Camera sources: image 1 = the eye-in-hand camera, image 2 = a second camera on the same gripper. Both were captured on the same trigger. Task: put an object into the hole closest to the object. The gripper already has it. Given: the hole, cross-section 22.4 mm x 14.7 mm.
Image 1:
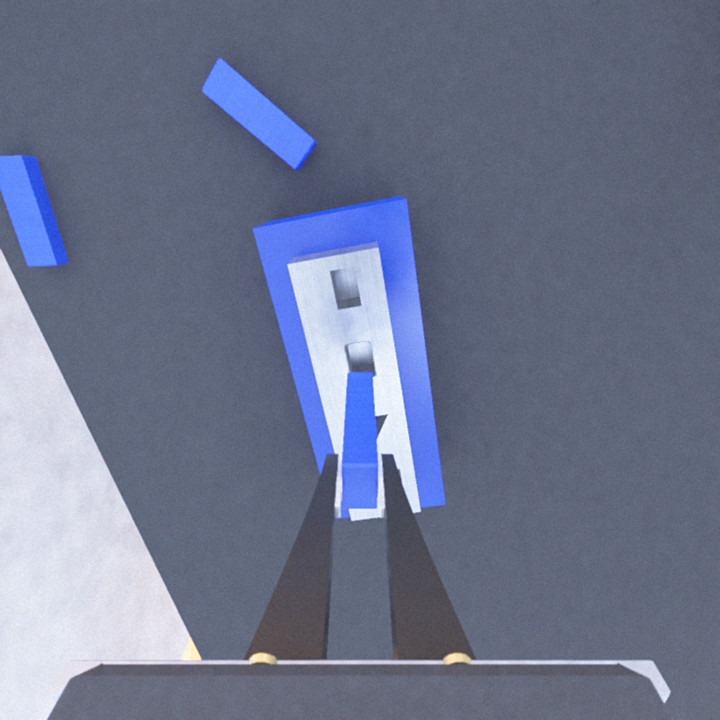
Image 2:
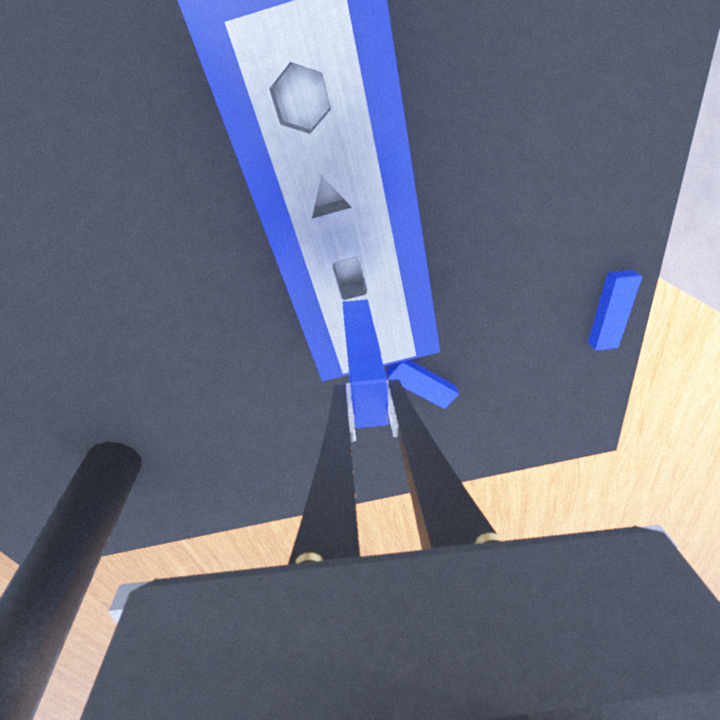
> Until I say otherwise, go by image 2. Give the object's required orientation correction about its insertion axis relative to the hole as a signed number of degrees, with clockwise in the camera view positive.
-10°
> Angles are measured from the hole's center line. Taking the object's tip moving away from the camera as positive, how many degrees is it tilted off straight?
2°
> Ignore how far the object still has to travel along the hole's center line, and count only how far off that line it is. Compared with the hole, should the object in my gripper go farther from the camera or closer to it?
It should go closer to the camera.
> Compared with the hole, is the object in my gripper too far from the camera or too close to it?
It's too far from the camera.
